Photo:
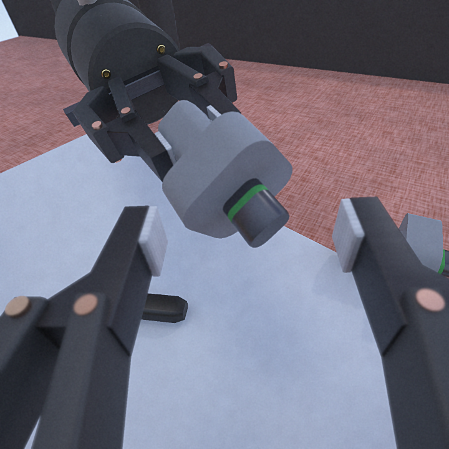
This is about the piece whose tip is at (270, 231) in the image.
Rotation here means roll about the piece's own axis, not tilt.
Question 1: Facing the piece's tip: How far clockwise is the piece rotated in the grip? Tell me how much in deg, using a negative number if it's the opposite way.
-29.2
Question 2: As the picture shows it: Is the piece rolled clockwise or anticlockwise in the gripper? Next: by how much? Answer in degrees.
29.2 degrees anticlockwise
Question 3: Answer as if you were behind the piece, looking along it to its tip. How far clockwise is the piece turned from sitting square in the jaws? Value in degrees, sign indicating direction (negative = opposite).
29.2
